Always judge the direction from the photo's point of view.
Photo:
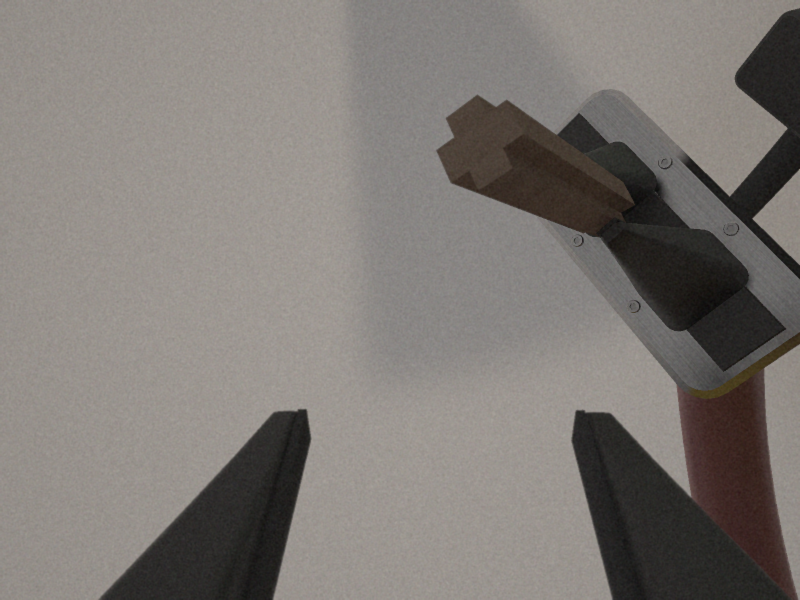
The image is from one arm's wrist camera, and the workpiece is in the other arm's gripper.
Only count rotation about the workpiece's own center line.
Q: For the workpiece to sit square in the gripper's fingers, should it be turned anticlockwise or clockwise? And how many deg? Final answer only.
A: anticlockwise, 14°

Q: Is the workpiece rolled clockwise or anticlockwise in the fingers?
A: clockwise
